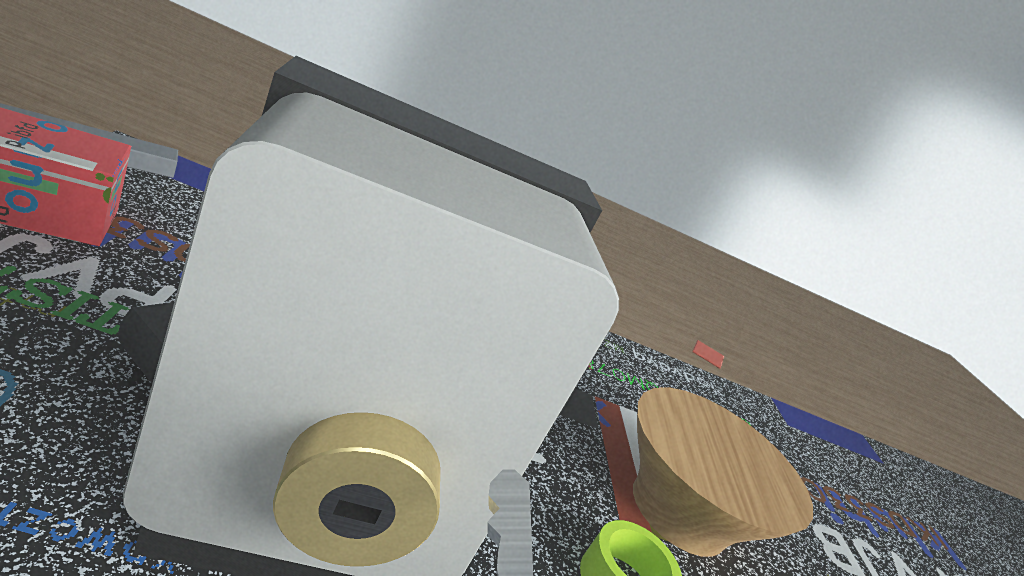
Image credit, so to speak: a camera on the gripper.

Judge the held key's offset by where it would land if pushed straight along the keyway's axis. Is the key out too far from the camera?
No

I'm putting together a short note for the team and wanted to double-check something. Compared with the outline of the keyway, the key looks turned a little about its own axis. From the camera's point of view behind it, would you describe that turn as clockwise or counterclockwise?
Counterclockwise

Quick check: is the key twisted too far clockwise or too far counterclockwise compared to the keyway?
counterclockwise

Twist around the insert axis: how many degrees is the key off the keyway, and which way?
25°, counterclockwise

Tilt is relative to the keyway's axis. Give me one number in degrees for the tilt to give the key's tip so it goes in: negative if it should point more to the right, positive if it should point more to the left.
+5°

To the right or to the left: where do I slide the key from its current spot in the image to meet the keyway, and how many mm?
To the left, 24.3 mm
